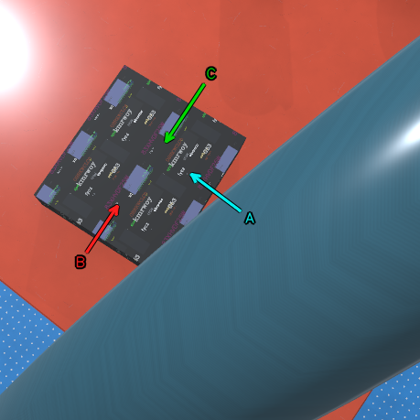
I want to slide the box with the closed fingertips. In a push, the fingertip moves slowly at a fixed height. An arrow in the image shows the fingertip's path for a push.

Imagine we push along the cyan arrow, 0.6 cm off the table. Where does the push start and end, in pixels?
From [240, 210] to [191, 174]

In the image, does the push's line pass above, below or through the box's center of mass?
Above it

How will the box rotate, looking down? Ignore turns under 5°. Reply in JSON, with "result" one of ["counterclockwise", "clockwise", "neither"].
{"result": "counterclockwise"}
